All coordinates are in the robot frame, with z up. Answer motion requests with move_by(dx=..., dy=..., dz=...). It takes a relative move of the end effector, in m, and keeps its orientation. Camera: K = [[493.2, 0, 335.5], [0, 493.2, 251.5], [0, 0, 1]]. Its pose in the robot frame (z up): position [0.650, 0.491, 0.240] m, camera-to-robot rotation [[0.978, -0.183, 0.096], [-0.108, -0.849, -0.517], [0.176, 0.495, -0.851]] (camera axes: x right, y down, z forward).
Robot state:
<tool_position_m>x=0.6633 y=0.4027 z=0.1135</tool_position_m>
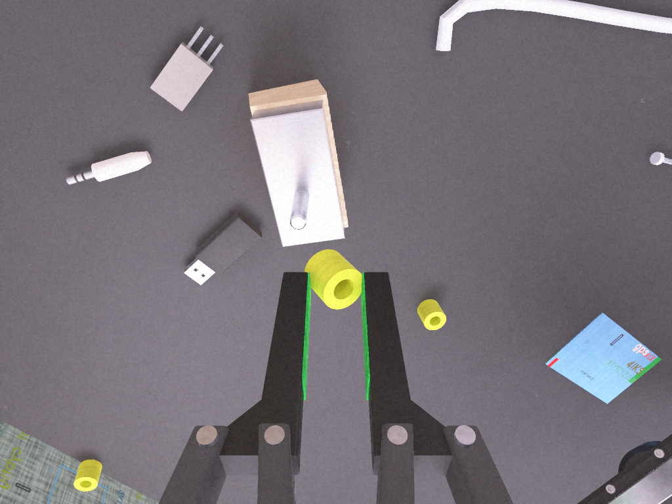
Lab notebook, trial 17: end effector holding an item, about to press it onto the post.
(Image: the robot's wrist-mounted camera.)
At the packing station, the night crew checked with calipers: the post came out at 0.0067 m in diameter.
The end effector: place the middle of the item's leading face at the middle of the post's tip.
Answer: move_by(dx=-0.0044, dy=-0.0014, dz=-0.0376)
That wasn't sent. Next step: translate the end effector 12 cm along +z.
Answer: move_by(dx=0.0000, dy=0.0000, dz=0.1200)
